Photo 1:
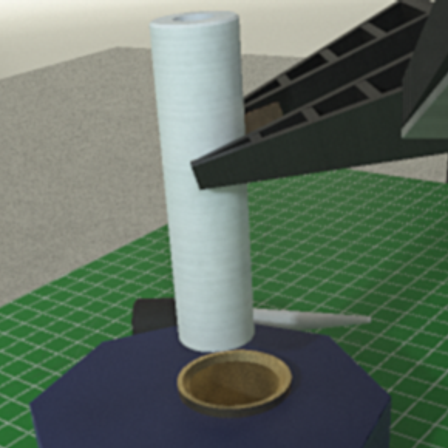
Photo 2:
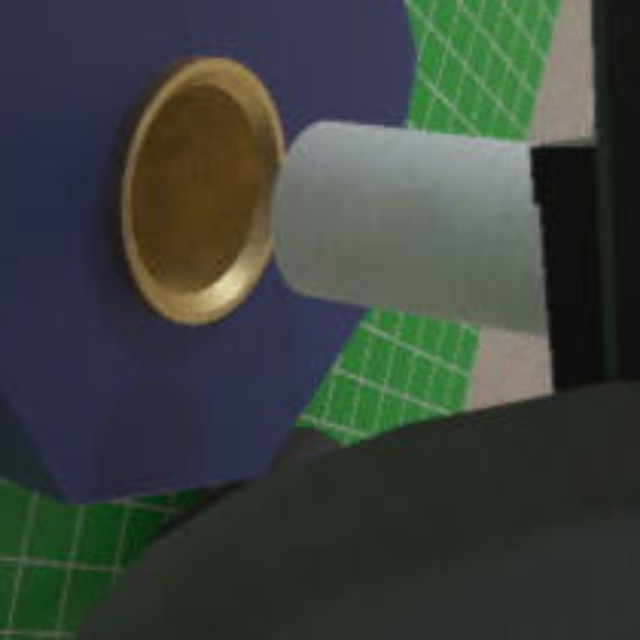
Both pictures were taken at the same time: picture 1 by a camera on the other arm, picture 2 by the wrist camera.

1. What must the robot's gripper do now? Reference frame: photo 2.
Move the grasped tube 4.7 mm nearer to the camera. Then push it straight in.
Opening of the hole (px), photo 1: [233, 377]
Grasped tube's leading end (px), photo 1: [216, 333]
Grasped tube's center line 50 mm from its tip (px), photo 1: [204, 165]
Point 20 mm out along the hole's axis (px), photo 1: [230, 318]
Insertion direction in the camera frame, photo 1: [0.09, 0.86, 0.50]
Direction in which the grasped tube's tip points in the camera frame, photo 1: [0.09, 0.86, 0.50]
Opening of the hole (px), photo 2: [210, 192]
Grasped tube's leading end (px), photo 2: [320, 208]
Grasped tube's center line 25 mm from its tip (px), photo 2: [500, 234]
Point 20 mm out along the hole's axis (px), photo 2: [340, 211]
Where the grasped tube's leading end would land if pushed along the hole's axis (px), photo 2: [232, 195]
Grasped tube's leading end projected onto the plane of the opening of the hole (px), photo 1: [219, 375]

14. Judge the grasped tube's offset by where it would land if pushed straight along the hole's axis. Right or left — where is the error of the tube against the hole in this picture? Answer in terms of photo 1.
Left

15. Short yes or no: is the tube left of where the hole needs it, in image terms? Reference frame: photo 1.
Yes

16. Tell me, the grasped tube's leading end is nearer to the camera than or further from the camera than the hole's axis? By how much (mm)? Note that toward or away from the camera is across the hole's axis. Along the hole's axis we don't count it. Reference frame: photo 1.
Further, 2.1 mm
